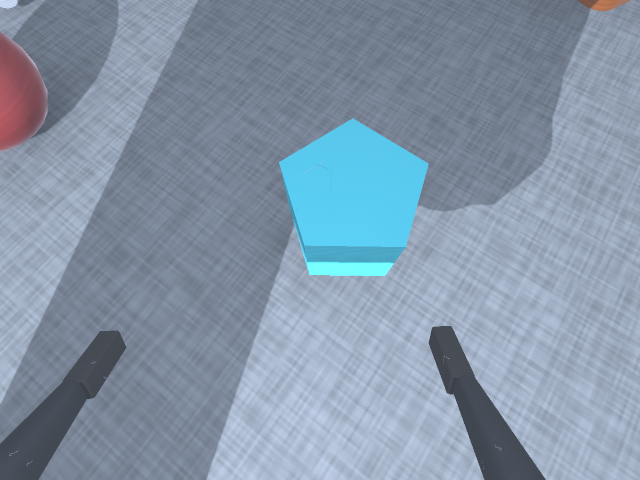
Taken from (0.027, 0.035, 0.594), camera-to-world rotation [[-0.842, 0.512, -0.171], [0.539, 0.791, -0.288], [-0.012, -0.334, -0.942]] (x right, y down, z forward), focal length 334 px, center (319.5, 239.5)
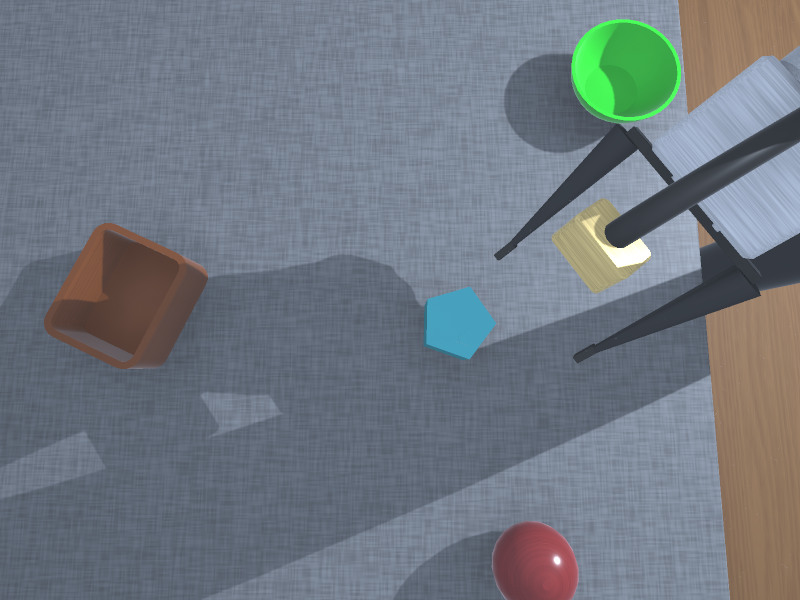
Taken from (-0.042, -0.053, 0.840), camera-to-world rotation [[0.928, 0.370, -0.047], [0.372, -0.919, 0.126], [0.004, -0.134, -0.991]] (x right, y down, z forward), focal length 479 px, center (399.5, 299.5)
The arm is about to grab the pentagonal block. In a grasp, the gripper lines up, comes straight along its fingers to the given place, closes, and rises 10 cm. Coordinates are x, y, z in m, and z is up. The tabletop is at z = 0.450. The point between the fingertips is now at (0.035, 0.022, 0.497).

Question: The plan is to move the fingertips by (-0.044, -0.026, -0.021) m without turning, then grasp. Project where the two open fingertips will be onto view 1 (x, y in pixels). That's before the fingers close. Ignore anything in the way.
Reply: (237, 218) and (461, 214)

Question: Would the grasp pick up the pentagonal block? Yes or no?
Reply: Yes

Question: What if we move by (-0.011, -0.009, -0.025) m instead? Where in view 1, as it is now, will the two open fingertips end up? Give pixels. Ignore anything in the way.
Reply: (181, 305) and (417, 302)

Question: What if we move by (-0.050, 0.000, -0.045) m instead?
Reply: (290, 280) and (488, 277)
